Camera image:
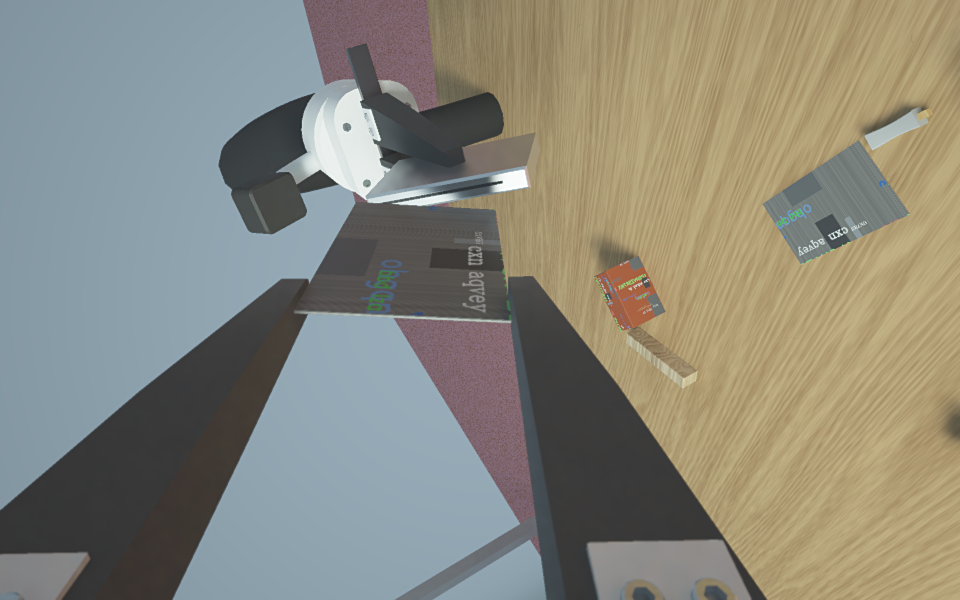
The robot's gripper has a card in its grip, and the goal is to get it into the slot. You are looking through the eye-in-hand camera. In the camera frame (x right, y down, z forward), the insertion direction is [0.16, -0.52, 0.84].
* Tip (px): [426, 206]
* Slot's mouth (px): [437, 193]
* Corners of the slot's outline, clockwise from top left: [377, 203], [500, 180], [501, 183], [378, 206]
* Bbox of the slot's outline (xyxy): [377, 180, 501, 206]
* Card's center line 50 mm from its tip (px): [415, 258]
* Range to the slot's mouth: 22.1 cm
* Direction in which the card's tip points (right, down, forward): [-0.02, -0.47, 0.88]
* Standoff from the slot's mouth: 8.8 mm
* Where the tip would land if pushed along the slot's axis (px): [431, 198]
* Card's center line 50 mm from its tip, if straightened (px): [387, 267]
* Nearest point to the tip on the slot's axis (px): [432, 202]

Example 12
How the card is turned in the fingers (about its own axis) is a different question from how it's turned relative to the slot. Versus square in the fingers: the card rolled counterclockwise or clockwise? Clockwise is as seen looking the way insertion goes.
Clockwise

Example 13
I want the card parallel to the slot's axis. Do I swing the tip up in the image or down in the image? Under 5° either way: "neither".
neither

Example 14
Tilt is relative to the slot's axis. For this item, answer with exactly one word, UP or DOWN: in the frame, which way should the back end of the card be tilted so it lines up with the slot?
DOWN

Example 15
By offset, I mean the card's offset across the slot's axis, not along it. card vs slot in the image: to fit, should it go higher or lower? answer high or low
high

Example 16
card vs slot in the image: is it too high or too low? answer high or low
low

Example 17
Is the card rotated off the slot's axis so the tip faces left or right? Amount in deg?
Left, 10.5°

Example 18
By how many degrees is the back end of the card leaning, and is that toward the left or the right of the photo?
10.5°, toward the right.

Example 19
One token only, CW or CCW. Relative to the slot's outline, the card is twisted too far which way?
CW

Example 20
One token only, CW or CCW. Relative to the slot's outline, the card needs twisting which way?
CCW
